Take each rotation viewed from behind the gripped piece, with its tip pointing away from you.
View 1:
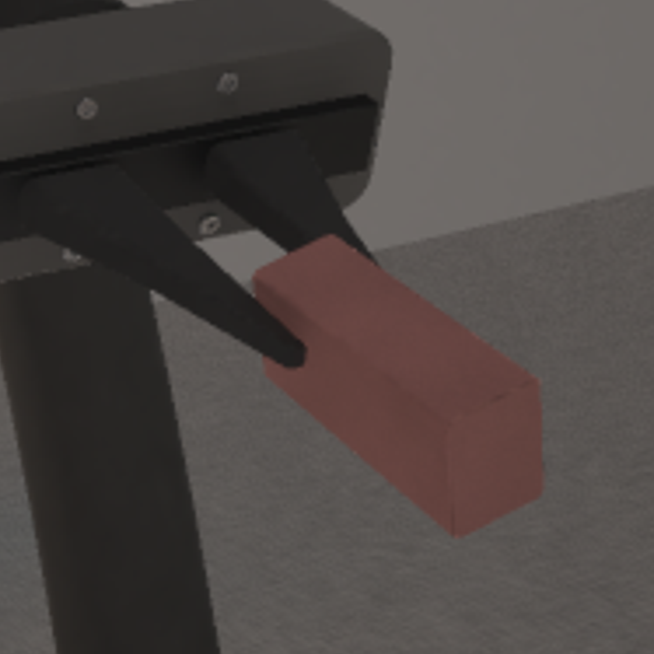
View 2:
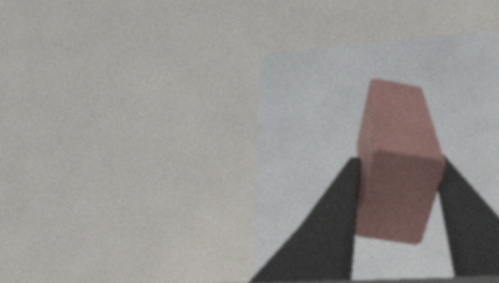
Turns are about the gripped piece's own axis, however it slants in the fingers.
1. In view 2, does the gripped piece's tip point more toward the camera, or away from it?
away
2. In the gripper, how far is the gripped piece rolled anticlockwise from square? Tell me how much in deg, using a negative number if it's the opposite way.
-14
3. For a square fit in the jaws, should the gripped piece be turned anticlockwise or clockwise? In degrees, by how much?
14° anticlockwise
